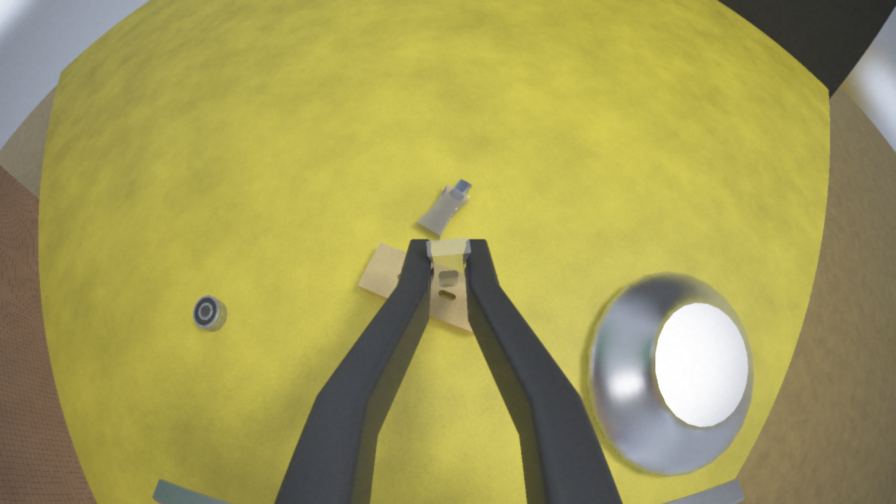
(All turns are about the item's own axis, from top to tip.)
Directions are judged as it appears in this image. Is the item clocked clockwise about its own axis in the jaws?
no
